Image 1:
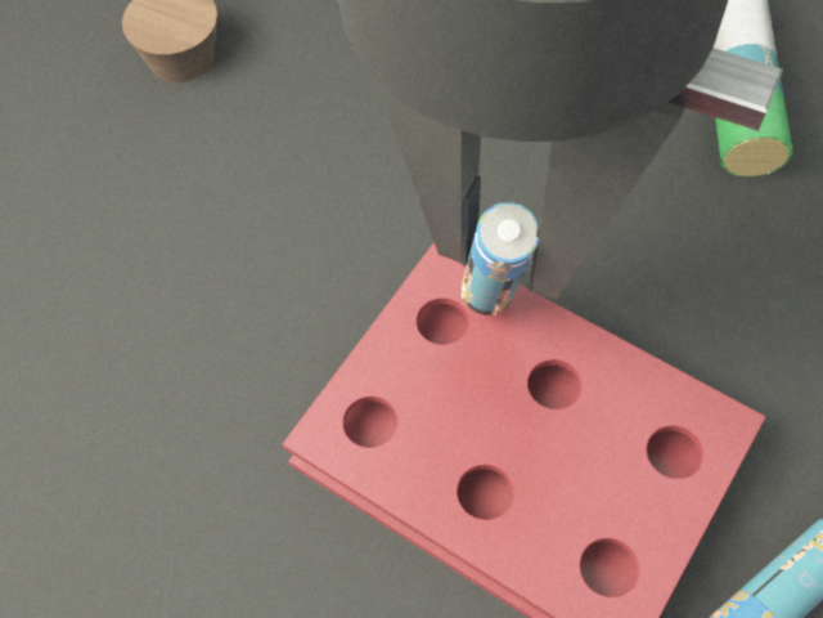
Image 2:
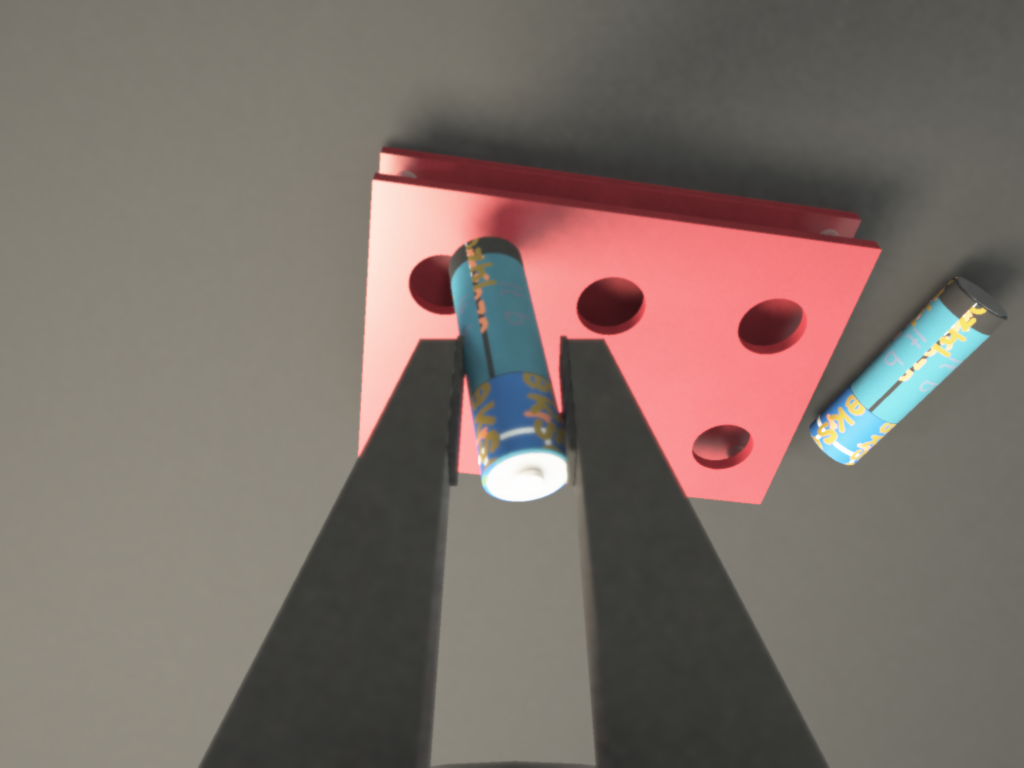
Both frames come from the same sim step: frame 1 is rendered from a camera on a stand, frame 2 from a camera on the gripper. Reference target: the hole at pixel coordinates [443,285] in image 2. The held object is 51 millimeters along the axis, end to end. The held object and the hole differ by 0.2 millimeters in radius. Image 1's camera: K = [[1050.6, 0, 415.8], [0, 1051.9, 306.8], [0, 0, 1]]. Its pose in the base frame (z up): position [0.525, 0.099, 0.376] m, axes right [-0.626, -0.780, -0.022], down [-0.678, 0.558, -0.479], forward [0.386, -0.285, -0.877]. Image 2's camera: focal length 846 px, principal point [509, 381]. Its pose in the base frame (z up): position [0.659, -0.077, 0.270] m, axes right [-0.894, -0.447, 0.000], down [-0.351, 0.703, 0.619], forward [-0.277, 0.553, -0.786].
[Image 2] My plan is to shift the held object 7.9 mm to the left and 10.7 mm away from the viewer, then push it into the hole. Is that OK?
No. Tilt the held object's tail end 10° to the left and 11° toward the viewer, pivoting on its tip. Then make that move, and slide it straight in.

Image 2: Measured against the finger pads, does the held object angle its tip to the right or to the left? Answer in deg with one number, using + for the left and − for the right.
9
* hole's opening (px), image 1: [442, 321]
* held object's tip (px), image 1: [487, 290]
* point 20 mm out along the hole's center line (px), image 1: [442, 285]
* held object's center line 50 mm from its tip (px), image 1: [508, 231]
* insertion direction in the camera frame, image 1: [0.02, 0.48, 0.88]
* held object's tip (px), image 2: [485, 263]
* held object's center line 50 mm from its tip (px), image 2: [527, 477]
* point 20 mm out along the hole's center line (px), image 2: [437, 341]
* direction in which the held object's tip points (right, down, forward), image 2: [-0.15, -0.76, 0.64]
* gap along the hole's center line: 7.9 mm
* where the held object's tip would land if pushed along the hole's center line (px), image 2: [486, 244]
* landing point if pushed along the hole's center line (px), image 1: [486, 304]
